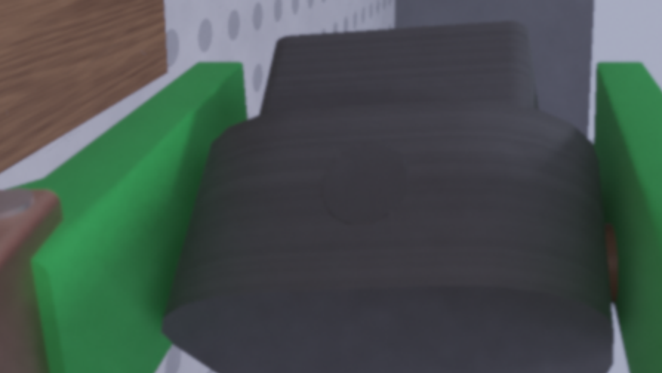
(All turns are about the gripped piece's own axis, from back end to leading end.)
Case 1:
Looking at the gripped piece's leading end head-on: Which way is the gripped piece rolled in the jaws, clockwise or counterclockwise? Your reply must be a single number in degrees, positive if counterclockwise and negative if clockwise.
-6
